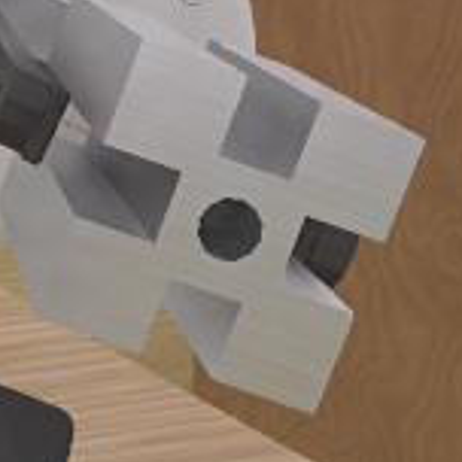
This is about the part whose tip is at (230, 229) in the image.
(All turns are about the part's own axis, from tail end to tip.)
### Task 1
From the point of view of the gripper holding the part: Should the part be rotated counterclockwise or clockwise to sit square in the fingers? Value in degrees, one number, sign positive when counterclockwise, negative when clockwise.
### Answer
+4.8
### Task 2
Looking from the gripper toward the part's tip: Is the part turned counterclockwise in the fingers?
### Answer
no
